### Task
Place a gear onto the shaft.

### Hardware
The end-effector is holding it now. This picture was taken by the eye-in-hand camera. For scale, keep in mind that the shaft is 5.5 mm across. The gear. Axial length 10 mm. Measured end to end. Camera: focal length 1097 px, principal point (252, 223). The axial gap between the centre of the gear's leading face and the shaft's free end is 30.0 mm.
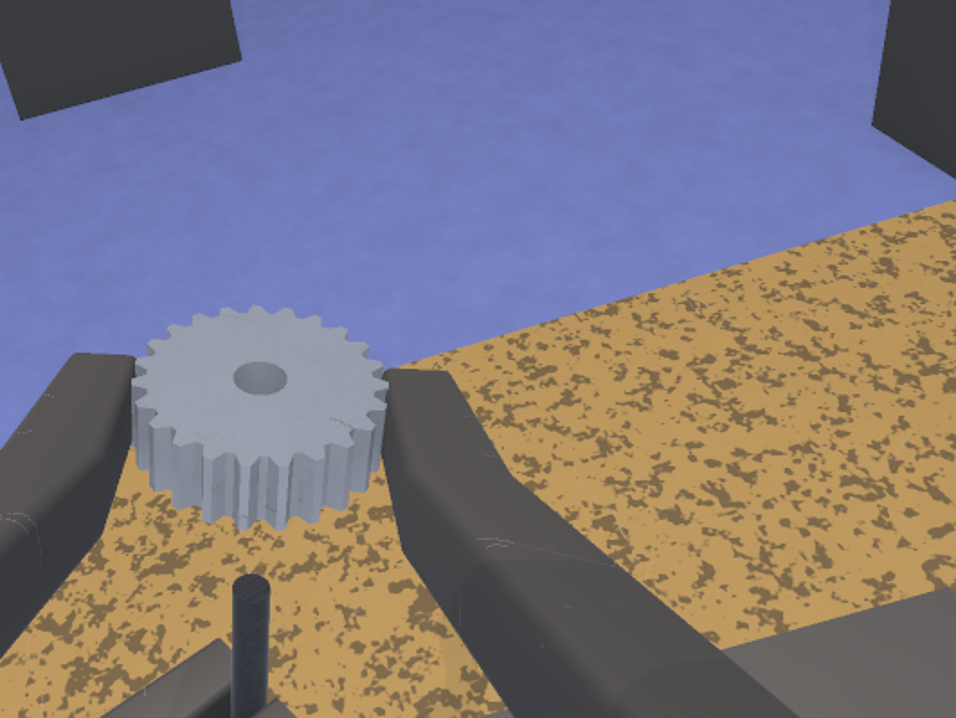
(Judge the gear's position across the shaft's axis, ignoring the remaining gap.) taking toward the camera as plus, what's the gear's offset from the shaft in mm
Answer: +4.3 mm
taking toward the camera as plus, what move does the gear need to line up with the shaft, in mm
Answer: -4.3 mm
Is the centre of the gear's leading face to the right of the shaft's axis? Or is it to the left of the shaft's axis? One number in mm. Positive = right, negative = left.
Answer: 0.5
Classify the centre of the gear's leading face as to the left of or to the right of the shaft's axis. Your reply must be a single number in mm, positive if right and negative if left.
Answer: 0.5
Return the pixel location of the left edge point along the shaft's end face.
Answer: (232, 587)
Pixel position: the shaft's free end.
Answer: (251, 587)
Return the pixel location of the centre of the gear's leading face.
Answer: (257, 439)
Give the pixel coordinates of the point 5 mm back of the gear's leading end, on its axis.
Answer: (258, 408)
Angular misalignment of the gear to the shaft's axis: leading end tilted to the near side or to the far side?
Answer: far side
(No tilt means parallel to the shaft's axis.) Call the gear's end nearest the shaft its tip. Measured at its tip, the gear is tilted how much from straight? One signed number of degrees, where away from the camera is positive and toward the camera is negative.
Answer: +2°
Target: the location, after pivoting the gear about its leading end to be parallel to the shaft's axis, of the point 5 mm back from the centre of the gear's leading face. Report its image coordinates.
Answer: (257, 407)
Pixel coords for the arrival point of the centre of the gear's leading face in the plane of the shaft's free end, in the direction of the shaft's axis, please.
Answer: (254, 611)
